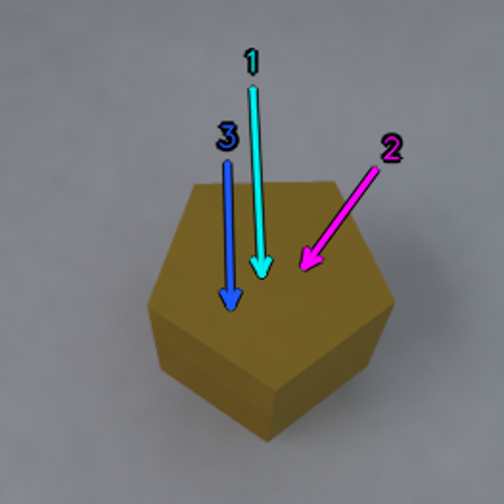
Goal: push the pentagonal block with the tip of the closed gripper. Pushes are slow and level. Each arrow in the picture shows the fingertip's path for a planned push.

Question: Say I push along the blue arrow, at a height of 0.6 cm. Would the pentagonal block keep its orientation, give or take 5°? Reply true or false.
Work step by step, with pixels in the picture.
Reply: The push goes from [227, 163] to [230, 306].
In the picture, it goes mostly down.
The center of mass is at [265, 305]. Projected to the push's height, it's at [263, 325].
The push's line passes left of the center of mass.
Pushing down, left of the center of mass, turns it counterclockwise.
Answer: false
